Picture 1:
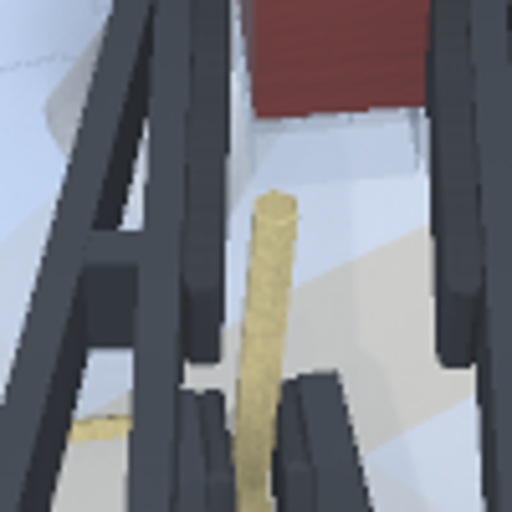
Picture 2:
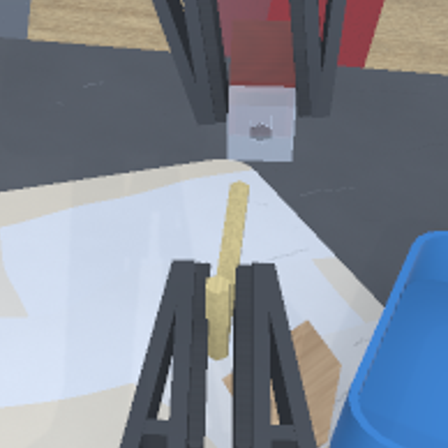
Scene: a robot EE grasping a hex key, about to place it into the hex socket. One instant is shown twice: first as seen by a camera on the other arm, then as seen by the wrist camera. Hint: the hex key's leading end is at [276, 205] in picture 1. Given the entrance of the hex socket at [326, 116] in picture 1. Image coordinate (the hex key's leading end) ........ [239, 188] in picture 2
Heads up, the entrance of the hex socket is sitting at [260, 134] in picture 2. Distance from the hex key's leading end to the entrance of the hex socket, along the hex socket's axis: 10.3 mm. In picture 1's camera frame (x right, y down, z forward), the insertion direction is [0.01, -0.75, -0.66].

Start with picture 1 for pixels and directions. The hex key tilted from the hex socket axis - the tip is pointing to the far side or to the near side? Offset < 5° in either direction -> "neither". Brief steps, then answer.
Tip at [276, 205]
30 mm back along its center line: [247, 481]
If it were straight, that would be at [275, 474]
The difference has a component of 8.6 px to the near side
At about 11.85 px/mm, that's 8.6 / 11.85 = 0.7 mm
Its back end leans asin(0.7 / 30) = 1° that way, so its tip points to the far side
Answer: neither
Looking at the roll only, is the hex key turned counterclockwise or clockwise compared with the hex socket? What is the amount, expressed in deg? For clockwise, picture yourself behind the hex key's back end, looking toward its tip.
Can't tell exactly from this view: probably between 20° clockwise and 12° counterclockwise. I'd look again from closer, or from another side.
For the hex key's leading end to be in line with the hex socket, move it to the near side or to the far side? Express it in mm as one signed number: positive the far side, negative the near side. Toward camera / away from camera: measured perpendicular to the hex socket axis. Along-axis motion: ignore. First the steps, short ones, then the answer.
Picture 1: tip at [276, 205], hex socket at [326, 116]
Picture 2: tip at [239, 188], hex socket at [260, 134]
Let g be the gap along the axis, d the offset away from picture 1's camera, and s the offset to the right in picture 1
s ≈ -3.1 mm
In picture 1 it looks 5.8 mm out along the axis: 0.67 g - 0.74 d - 0.01 s = 5.8
In picture 2 it looks 7.9 mm out along the axis: 0.62 g + 0.78 d - 0.08 s = 7.9
Solving: g = 10.4 mm, d = 1.6 mm
Answer: -1.6
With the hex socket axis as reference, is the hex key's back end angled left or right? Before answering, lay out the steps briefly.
Tip at [276, 205]
30 mm back along its center line: [247, 481]
If it were straight, that would be at [275, 474]
The difference has a component of 27.8 px left
At about 13.79 px/mm, that's 27.8 / 13.79 = 2.0 mm
Its back end leans asin(2.0 / 30) = 4° that way, so its tip points right
Answer: left
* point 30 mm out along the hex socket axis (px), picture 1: [320, 407]
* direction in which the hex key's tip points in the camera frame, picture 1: [0.07, -0.76, -0.64]
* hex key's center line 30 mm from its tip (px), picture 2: [217, 341]
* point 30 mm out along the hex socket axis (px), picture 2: [258, 276]
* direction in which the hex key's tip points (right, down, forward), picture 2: [0.13, -0.69, 0.71]
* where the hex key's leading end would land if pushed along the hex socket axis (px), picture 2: [241, 143]
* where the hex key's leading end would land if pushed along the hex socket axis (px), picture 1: [276, 97]
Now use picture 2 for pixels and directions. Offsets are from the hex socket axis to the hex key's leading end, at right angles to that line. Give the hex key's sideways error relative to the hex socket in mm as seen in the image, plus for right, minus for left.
-2.9 mm
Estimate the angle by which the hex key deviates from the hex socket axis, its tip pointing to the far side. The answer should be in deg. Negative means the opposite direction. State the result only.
1
